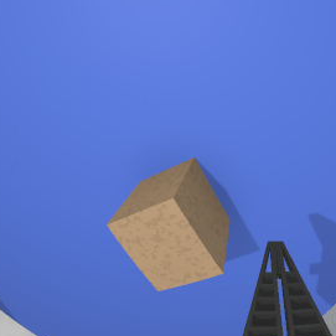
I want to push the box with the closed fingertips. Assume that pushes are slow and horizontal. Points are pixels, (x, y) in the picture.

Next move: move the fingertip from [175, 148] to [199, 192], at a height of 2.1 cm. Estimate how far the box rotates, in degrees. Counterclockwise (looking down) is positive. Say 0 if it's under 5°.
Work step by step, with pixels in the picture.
In the picture, it goes mostly down.
The center of mass is at [175, 223]. Projected to the push's height, it's at [179, 214].
The push's line passes right of the center of mass.
Pushing down, right of the center of mass, turns it clockwise.
Answer: -24
